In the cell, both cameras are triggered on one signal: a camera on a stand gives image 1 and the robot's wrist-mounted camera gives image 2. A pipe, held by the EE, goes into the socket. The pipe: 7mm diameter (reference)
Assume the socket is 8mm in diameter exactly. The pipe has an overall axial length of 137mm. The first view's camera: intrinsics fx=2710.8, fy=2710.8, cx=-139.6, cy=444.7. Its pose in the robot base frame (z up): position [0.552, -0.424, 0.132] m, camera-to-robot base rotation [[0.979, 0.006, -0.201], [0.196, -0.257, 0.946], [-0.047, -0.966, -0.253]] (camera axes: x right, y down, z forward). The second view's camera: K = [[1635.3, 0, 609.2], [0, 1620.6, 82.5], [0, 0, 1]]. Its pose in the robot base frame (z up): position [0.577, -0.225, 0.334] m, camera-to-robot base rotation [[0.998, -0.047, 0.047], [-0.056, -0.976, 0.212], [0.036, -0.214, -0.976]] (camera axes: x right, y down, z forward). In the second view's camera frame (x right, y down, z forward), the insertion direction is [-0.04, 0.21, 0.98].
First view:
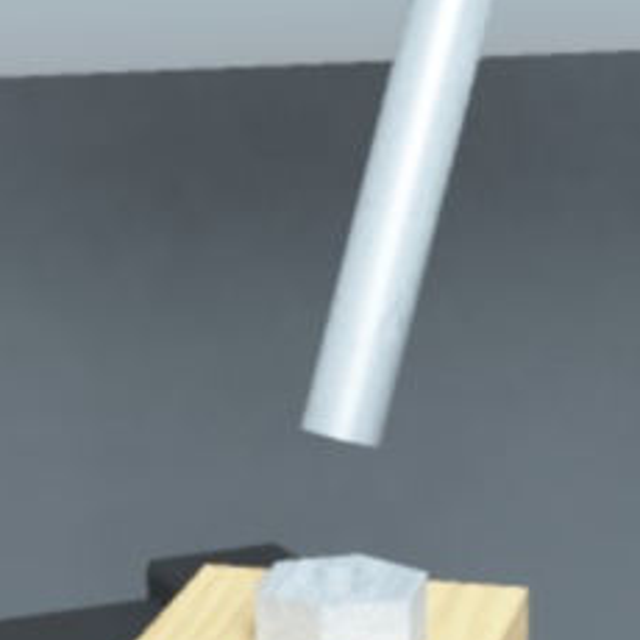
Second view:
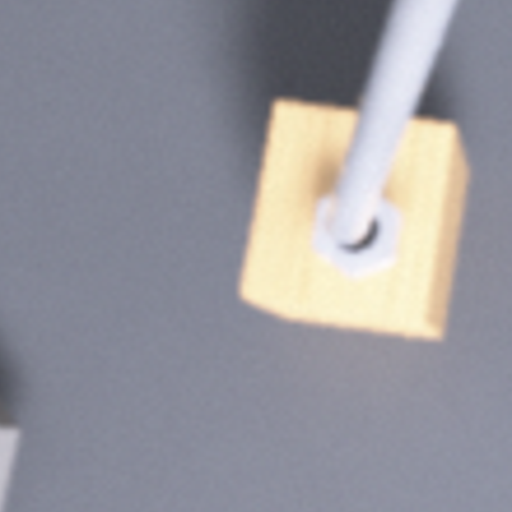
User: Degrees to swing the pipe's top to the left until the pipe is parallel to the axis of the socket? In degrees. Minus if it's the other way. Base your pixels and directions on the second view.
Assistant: 13

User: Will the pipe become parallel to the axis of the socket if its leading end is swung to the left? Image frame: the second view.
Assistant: no

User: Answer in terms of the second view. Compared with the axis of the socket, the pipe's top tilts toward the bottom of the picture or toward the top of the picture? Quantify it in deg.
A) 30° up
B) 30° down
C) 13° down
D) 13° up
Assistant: D

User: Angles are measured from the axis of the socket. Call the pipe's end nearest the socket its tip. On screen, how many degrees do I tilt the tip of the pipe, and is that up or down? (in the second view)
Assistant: 13°, up

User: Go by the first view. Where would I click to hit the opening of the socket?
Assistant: (341, 580)

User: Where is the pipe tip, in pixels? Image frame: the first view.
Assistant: (339, 436)

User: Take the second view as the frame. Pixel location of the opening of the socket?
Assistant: (355, 229)

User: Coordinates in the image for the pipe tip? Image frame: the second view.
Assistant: (345, 224)

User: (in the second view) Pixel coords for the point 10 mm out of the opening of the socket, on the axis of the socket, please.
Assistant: (348, 221)

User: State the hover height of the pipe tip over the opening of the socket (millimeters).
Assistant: 13.6

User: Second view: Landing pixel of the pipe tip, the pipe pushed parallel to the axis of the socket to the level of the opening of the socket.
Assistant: (355, 234)

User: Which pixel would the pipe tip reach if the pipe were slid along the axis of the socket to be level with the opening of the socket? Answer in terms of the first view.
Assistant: (340, 583)
